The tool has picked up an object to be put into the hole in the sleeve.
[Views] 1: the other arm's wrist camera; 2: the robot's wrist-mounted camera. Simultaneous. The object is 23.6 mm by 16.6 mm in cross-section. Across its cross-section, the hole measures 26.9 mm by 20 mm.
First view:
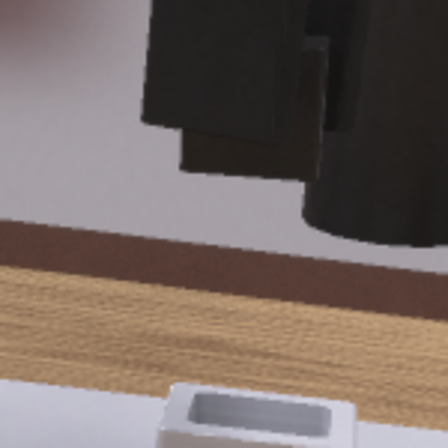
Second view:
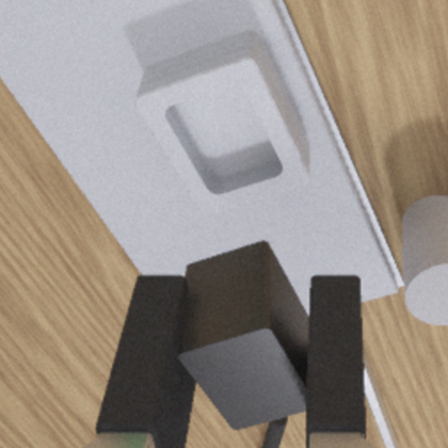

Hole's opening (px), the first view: [260, 414]
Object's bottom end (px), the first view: [251, 167]
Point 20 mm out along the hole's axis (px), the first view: [272, 312]
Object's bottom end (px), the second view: [249, 293]
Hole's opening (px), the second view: [225, 142]
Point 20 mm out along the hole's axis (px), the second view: [218, 194]
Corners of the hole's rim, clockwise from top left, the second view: [160, 109], [240, 81], [286, 173], [211, 197]
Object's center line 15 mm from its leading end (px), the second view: [250, 352]
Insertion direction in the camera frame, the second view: [-0.02, -0.64, 0.76]
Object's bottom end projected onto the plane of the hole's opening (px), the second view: [260, 155]
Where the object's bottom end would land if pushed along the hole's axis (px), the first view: [224, 420]
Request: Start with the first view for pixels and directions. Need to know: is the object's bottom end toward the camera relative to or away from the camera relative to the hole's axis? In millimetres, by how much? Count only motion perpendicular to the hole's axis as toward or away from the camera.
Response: Toward, 6.0 mm
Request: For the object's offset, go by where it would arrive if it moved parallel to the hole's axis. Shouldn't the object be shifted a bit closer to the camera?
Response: No
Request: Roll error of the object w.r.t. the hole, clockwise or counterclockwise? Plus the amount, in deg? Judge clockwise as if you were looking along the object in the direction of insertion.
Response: Clockwise, 0.9 degrees
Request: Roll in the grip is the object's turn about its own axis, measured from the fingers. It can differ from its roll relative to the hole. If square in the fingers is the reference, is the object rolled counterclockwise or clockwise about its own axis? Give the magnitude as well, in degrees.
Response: Counterclockwise, 19.1 degrees
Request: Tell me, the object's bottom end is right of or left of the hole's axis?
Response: Left
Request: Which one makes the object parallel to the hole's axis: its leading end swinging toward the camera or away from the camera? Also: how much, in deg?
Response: Toward, 2.8 degrees
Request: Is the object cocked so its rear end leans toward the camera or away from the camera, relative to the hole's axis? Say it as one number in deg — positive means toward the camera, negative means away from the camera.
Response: 2.8
